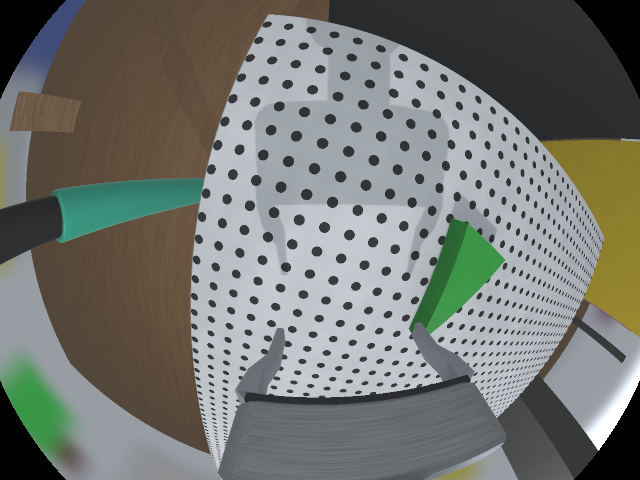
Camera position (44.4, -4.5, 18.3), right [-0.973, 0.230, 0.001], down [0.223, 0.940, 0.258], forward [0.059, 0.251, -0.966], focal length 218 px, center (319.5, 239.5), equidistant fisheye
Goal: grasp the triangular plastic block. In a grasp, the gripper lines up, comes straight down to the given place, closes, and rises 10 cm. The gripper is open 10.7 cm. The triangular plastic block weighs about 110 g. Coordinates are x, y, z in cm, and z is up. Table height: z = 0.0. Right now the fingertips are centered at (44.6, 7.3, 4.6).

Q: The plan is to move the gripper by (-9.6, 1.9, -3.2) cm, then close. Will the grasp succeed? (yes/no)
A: yes

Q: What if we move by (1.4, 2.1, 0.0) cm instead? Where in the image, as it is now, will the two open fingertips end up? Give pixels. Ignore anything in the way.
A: (276, 355) and (398, 351)

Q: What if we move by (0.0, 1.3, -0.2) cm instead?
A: (289, 345) and (412, 339)

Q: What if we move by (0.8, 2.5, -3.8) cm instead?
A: (290, 331) and (393, 328)

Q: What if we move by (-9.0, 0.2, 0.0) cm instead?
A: (396, 314) and (493, 300)

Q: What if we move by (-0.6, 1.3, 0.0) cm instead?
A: (296, 345) and (419, 338)

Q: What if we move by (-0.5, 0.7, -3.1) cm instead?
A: (296, 319) and (407, 315)
